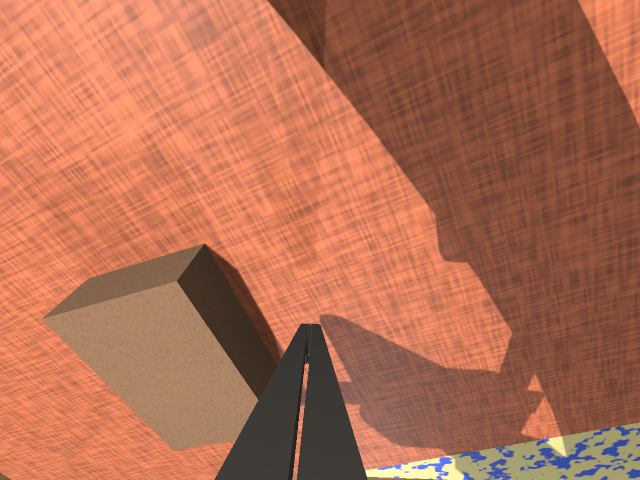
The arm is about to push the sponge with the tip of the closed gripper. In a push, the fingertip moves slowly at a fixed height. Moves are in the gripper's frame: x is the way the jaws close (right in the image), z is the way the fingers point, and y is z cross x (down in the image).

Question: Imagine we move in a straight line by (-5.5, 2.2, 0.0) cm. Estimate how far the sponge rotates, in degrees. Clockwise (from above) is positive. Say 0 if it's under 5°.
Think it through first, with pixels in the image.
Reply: The push goes from (310, 327) to (205, 353).
In the image, it goes mostly left.
The center of mass is at (187, 357).
The push's line passes through the center of mass.
Pushing left, through the center of mass, slides it with almost no turn.
Answer: 0
